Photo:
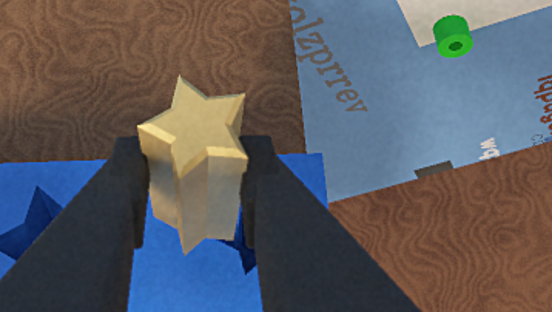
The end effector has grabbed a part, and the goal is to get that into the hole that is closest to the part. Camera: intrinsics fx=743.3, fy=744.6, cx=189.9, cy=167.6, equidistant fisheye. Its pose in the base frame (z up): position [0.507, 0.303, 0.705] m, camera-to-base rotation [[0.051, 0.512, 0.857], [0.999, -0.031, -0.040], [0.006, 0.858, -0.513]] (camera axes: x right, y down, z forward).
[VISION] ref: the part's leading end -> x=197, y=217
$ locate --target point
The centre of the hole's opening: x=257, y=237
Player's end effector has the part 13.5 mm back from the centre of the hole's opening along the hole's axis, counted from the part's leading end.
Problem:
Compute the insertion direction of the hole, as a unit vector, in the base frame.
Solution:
[1.00, 0.00, 0.00]

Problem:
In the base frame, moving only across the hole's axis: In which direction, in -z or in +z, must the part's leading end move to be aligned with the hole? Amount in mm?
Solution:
0.6 mm -z

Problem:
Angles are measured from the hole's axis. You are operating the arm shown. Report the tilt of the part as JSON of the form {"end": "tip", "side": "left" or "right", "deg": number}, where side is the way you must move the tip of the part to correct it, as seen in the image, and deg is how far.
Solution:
{"end": "tip", "side": "right", "deg": 3}

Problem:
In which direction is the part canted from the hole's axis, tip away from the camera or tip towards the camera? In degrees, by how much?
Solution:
10 deg away

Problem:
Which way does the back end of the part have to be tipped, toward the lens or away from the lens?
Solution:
Away from the lens

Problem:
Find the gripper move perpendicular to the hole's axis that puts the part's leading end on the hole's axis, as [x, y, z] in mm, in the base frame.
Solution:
[0.0, 15.0, -0.6]

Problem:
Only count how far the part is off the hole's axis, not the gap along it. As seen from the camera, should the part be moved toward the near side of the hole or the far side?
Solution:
far

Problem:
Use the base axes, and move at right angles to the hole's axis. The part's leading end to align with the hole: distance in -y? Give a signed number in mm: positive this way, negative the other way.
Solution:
-15.0
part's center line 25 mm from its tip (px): x=197, y=183
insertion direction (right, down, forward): [0.05, 0.51, 0.86]
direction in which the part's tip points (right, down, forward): [0.01, 0.35, 0.94]
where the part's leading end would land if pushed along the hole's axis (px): x=199, y=240
